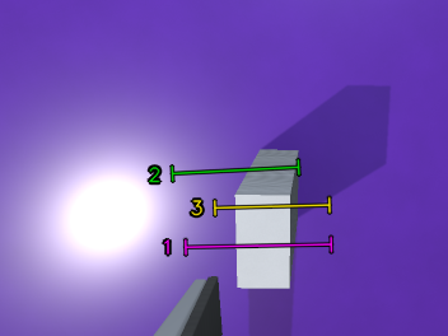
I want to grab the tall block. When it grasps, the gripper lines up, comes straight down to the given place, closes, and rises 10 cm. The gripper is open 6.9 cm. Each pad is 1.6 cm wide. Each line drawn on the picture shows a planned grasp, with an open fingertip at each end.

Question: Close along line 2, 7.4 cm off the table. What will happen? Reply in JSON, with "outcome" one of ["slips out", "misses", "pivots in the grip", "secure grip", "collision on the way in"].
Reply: {"outcome": "secure grip"}
